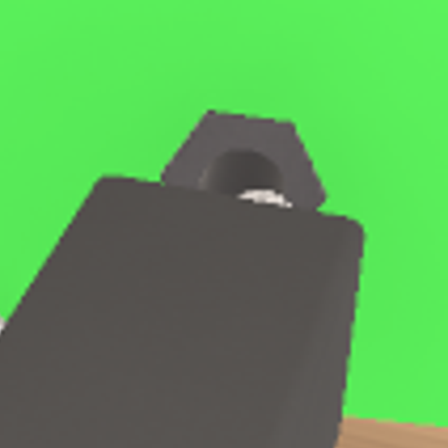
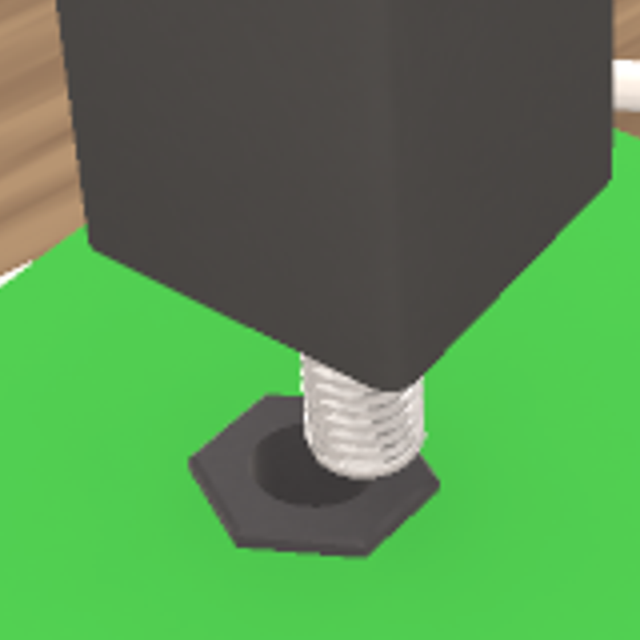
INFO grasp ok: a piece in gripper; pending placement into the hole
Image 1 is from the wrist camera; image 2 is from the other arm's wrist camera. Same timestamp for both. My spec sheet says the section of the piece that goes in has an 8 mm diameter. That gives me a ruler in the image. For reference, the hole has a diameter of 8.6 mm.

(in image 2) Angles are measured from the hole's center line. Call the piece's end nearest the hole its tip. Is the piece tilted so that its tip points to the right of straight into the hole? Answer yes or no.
yes
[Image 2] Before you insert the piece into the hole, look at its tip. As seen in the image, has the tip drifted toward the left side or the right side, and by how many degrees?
The right side, 3.4 degrees
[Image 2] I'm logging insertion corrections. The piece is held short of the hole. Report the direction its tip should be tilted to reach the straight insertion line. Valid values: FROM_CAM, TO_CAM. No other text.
TO_CAM
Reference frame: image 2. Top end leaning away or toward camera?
toward
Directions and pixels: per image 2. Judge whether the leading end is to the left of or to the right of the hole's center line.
right
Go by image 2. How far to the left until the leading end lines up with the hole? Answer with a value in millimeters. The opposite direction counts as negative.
3.5
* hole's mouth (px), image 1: [243, 189]
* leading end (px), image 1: [263, 224]
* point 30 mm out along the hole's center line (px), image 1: [219, 328]
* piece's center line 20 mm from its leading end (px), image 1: [223, 315]
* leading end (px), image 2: [365, 437]
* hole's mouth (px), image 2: [313, 464]
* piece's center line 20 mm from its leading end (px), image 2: [352, 206]
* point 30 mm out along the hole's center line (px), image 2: [315, 72]
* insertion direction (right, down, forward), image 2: [-0.04, 0.66, 0.75]
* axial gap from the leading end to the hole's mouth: 2.1 mm
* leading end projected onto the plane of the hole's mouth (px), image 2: [365, 462]
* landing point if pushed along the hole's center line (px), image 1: [264, 216]
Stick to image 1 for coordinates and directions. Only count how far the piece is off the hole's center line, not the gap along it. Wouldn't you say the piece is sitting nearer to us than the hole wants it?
No
